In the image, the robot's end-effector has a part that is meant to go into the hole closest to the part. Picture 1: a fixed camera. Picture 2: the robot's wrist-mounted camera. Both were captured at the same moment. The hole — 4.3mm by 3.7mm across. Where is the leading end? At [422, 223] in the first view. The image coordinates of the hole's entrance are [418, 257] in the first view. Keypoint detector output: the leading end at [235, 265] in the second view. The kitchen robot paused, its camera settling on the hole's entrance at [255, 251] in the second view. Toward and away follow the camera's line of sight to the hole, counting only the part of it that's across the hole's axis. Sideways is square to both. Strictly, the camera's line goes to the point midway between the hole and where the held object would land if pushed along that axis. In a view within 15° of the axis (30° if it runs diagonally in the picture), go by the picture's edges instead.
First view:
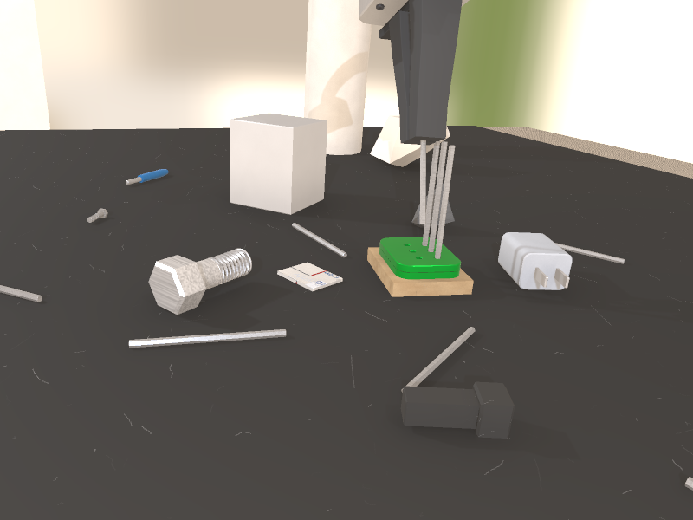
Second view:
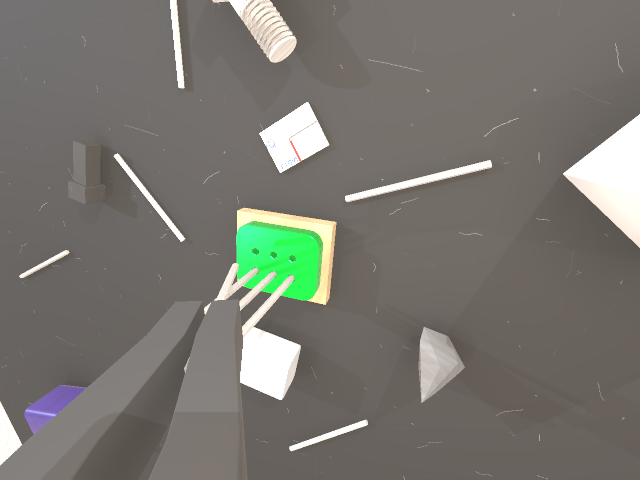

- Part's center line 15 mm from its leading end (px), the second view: [229, 280]
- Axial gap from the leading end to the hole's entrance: 21.0 mm

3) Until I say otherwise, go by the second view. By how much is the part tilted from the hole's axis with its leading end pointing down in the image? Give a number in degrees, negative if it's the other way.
-14
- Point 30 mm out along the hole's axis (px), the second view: [225, 273]

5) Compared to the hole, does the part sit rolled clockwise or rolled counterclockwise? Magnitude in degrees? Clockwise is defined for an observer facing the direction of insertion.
Can't tell exactly from this view: probably between 4 degrees clockwise and 38 degrees counterclockwise. A closer look or another angle would help.
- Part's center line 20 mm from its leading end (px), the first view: [422, 189]
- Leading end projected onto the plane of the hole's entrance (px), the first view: [418, 257]
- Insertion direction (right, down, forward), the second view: [0.29, -0.28, 0.91]
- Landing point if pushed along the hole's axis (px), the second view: [255, 251]

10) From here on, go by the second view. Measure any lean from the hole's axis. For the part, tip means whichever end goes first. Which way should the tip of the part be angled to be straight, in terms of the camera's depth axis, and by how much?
Toward the camera, 15°
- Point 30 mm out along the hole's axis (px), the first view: [424, 208]
